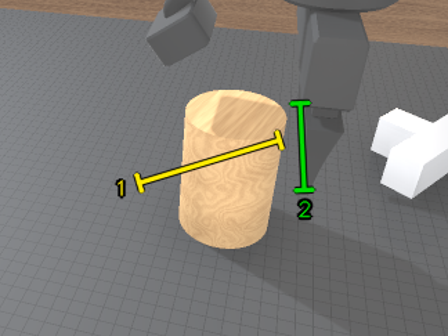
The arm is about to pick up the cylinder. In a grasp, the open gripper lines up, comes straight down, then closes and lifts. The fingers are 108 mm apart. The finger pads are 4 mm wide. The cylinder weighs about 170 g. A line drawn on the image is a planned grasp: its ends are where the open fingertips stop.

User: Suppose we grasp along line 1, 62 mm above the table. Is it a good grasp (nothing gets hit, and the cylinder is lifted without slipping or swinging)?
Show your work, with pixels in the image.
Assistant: Open fingertips: (139, 182) and (279, 140)
Way in: clear.
The fingers overlap it by 27 mm from their tips.
Width at the pads: 62 mm
Once gripped, the pads press on it about 10° from head-on.
Weight: about 170 g
Center of mass: (228, 168), 7 mm horizontally from the middle of where it's gripped
The pads can hold that.
Answer: Yes.
